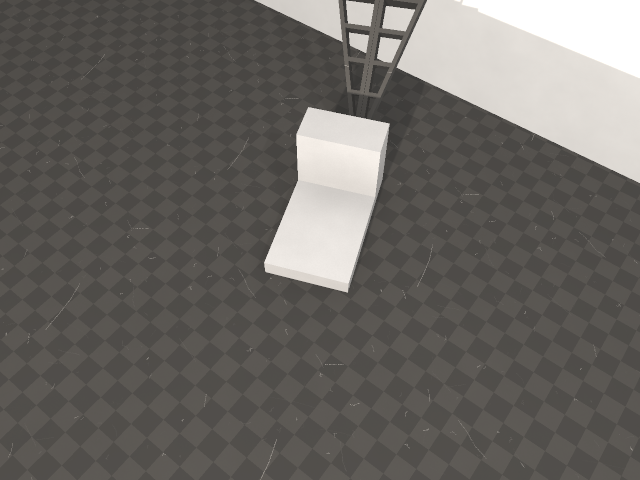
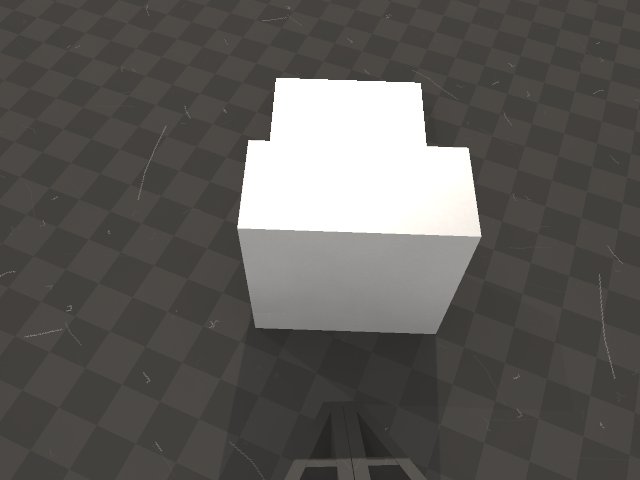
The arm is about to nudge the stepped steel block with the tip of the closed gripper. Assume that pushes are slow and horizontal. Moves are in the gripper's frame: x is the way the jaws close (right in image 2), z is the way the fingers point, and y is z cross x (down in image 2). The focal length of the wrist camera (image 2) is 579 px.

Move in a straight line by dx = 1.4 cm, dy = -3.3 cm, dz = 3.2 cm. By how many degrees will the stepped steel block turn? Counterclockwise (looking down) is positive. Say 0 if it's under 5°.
10
